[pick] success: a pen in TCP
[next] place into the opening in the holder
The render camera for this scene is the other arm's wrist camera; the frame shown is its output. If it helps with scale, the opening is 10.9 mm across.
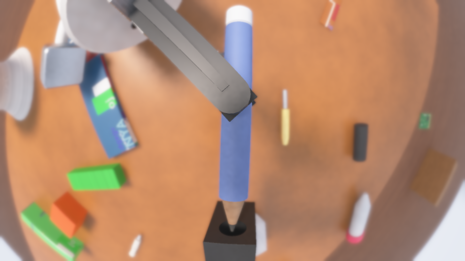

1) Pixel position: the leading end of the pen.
(232, 230)

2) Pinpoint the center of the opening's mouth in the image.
(232, 227)

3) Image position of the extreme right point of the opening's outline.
(246, 227)

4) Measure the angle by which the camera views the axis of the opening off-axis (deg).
52.4°

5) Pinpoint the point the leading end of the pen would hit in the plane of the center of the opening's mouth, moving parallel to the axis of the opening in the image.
(232, 231)

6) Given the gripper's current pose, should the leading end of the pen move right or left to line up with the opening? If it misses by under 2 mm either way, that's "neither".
neither

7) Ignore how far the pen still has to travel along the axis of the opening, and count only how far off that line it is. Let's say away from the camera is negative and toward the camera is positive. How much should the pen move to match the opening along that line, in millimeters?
-2.3 mm

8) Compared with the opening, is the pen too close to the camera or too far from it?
Too close

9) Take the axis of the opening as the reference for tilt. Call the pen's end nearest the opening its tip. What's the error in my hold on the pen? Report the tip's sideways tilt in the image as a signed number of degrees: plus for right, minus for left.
-2.7°

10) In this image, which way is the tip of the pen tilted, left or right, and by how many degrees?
Left, 2.7 degrees

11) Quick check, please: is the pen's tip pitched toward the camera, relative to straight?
Yes

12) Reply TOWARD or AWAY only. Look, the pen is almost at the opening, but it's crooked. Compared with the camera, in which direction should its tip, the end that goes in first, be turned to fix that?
AWAY

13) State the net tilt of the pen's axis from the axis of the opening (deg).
8.7°
